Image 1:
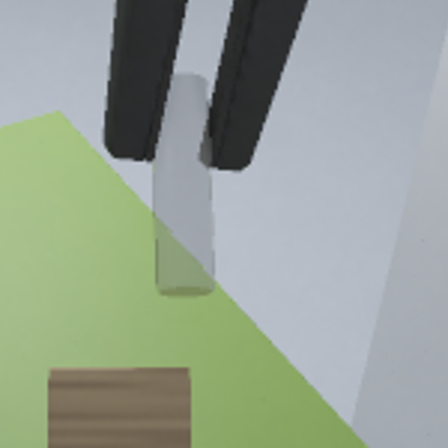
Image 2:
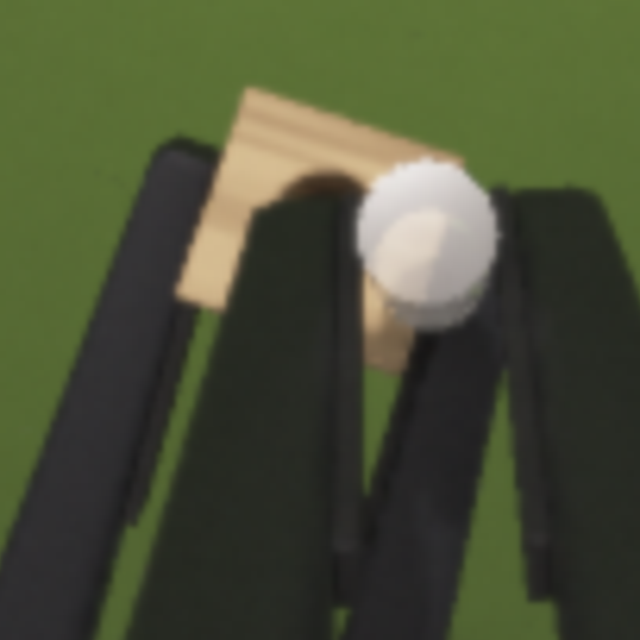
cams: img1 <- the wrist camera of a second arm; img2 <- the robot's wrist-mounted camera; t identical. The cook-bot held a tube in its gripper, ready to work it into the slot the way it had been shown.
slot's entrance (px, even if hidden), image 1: [122, 373]
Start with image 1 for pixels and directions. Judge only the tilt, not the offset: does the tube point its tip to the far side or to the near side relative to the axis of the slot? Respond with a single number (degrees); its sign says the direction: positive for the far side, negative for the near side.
-1
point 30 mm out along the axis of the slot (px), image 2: [309, 199]
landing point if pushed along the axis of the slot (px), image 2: [429, 279]
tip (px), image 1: [185, 292]
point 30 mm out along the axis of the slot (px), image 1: [122, 181]
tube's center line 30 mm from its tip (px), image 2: [427, 238]
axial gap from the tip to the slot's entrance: 12 mm
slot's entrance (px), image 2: [325, 229]
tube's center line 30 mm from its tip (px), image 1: [180, 108]
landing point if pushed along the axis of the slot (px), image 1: [187, 372]
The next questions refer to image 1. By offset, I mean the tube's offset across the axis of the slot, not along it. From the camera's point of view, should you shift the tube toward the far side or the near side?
The far side
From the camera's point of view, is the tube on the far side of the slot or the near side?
The near side
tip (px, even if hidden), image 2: [429, 270]
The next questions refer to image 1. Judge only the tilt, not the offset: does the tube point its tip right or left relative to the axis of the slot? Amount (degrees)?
right, 1°
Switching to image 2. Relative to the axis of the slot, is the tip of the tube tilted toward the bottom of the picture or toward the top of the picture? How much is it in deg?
down, 1°
